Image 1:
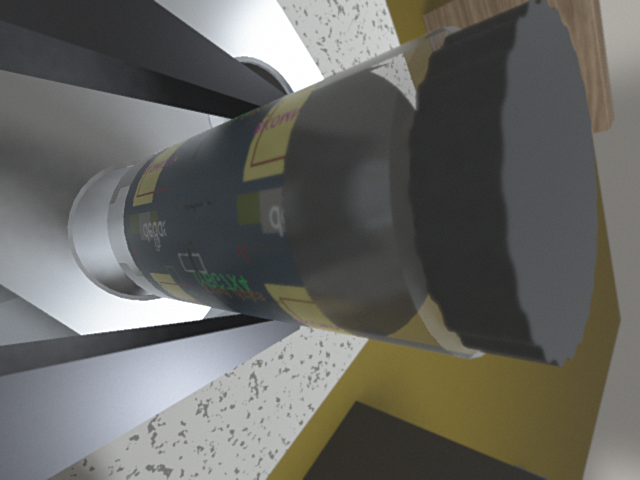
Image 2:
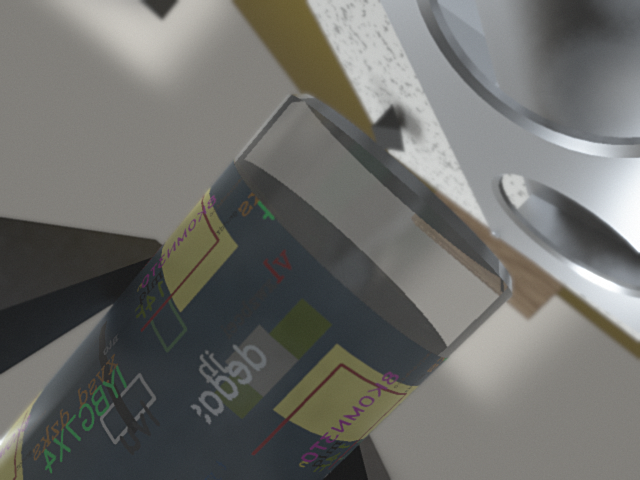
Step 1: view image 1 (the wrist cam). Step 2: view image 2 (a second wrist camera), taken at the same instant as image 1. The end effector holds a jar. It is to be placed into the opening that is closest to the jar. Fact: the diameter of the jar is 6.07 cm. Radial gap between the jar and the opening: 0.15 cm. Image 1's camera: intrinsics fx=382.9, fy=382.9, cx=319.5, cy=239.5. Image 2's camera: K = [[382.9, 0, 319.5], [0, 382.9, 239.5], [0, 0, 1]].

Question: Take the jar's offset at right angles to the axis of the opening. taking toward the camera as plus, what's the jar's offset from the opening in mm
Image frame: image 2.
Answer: -1.4 mm

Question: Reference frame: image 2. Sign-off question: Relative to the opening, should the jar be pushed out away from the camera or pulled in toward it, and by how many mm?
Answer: In toward the camera, 1.4 mm

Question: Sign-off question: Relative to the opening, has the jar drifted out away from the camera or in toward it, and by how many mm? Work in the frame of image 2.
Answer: Out away from the camera, 1.4 mm

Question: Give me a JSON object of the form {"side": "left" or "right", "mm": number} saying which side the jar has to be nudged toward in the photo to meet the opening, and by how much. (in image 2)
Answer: {"side": "left", "mm": 1.4}

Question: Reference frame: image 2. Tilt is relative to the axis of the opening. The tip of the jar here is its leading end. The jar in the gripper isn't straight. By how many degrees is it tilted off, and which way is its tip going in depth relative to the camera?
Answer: 3°, tip toward the camera
